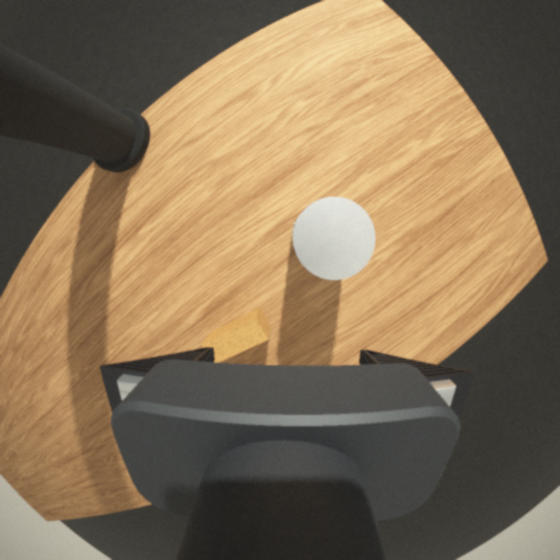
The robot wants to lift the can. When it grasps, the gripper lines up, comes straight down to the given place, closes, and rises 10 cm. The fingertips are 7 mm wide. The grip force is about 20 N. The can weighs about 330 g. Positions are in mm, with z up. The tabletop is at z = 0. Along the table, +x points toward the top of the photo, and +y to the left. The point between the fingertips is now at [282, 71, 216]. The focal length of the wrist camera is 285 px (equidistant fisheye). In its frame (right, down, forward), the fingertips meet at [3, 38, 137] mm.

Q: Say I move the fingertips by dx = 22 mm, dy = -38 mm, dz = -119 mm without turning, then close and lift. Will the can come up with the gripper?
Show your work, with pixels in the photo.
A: Open fingertips: [290, 273] and [370, 275]
Their height above the table: 97 mm
Way in: clear.
The fingers overlap it by 25 mm from their tips.
They meet a corner or a slope.
That's too steep for friction to hold.
Answer: No.
